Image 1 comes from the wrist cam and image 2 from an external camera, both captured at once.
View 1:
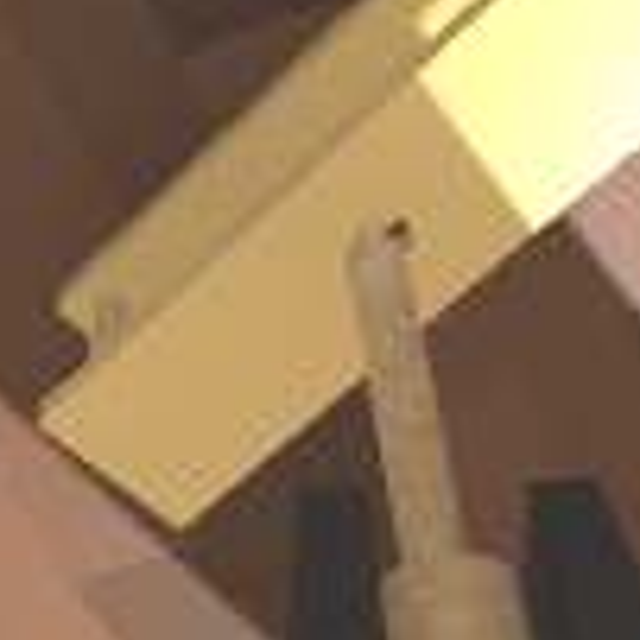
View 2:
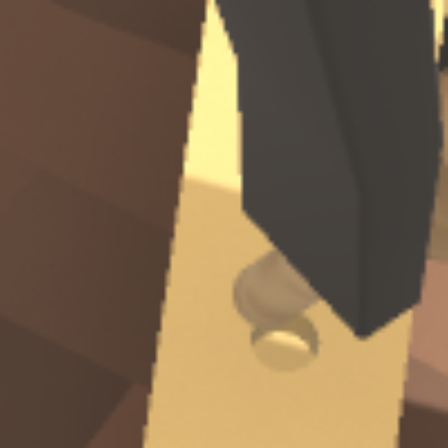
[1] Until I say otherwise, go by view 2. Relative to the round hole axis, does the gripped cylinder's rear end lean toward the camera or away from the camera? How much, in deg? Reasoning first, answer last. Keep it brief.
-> Leading end at (262, 297)
30 mm back along its center line: (374, 221)
If it were straight, that would be at (289, 151)
The difference has a component of 44.1 px toward the camera
At about 9.73 px/mm, that's 44.1 / 9.73 = 4.5 mm
Its rear end leans asin(4.5 / 30) = 9° that way, so its leading end points away from the camera
Answer: Toward, 9 deg
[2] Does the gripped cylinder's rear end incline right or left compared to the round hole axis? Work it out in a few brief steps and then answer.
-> Leading end at (262, 297)
30 mm back along its center line: (374, 221)
If it were straight, that would be at (289, 151)
The difference has a component of 96.9 px right
At about 10.95 px/mm, that's 96.9 / 10.95 = 8.8 mm
Its rear end leans asin(8.8 / 30) = 17° that way, so its leading end points left
Answer: Right
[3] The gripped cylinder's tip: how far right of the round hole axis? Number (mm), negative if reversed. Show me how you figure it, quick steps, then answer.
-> Leading end at (262, 297), round hole at (284, 341)
Gap along the axis ≈ 7.5 mm
Pushed straight in, it lands at (256, 330)
Its miss has a component of 30.2 px left
Scale that way ≈ 10.1 px/mm
Offset = 30.2 / 10.1 = 3.0 mm
Answer: -3.0
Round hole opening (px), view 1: (383, 239)
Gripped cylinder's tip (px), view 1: (375, 251)
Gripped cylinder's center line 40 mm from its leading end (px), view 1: (432, 549)
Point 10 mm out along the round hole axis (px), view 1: (390, 282)
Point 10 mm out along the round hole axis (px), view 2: (294, 296)
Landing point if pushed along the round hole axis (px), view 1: (370, 220)
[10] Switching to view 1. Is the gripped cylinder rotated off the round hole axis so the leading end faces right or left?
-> Left
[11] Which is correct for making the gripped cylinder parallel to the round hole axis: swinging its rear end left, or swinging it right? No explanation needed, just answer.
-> Left
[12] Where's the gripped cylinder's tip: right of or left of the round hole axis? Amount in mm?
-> Left, 1.2 mm
